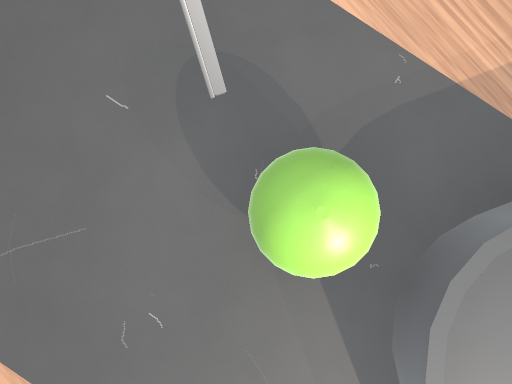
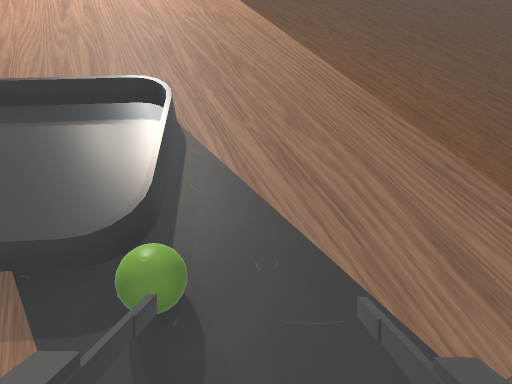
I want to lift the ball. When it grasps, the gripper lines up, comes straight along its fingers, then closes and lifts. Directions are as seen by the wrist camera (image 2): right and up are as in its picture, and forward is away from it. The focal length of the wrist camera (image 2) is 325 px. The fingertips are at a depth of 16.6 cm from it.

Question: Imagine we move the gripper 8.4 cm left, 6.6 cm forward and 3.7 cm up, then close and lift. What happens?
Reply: The fingers miss it, and close on air.

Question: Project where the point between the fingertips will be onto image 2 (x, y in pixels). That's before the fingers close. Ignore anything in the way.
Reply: [139, 220]

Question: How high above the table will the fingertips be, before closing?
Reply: 5.3 cm
